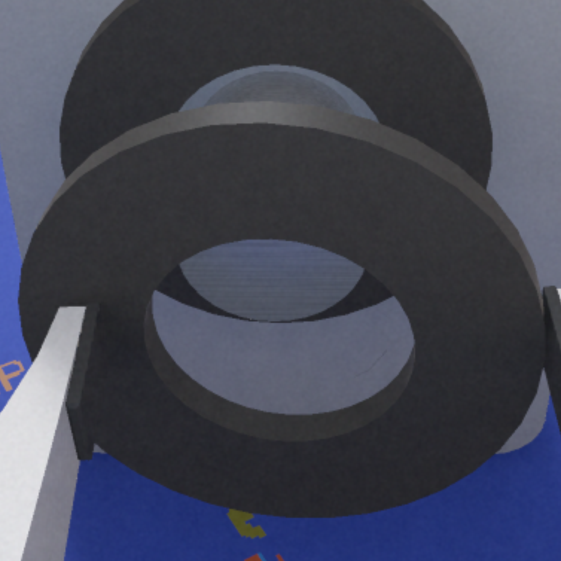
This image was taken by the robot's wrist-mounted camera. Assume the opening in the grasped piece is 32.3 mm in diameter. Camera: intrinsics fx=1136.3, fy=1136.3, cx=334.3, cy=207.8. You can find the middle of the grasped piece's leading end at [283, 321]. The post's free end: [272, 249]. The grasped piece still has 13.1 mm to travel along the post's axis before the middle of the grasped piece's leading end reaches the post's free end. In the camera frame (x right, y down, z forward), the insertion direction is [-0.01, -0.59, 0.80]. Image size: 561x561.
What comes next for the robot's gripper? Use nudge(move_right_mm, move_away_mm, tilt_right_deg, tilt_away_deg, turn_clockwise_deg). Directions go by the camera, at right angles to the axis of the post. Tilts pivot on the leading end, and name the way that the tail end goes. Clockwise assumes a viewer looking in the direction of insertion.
nudge(-1.8, -0.6, 6, 0, 0)

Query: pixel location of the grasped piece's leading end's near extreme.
[294, 102]

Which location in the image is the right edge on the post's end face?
[367, 254]

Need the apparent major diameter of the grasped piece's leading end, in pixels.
516 px

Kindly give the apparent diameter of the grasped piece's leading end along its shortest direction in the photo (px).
384 px

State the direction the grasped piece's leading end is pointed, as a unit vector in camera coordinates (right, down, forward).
[0.09, -0.59, 0.80]

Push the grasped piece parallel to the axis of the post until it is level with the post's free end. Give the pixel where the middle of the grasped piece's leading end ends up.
[286, 253]
